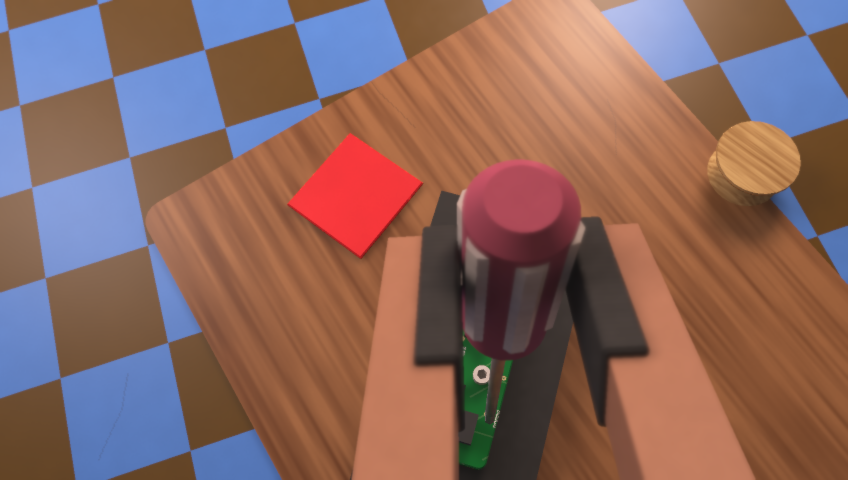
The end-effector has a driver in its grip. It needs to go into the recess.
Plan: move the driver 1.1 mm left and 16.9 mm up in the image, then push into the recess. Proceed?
Not yet. Tilt the driver's upper end 8° down in the image, pivoting on its bottom. Roll it 18° clockwise, as seen from its upper end. Then make that move, and guide it straight in.
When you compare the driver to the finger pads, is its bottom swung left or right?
left
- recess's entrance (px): (482, 374)
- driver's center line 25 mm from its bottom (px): (492, 398)
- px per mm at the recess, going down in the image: 2.9
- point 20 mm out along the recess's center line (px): (484, 364)
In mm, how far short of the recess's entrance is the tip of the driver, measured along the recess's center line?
Can't tell exactly from nearly end-on: about 14 to 39 mm. A look from the side would settle it.
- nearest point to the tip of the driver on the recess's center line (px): (484, 364)
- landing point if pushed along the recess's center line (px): (486, 424)
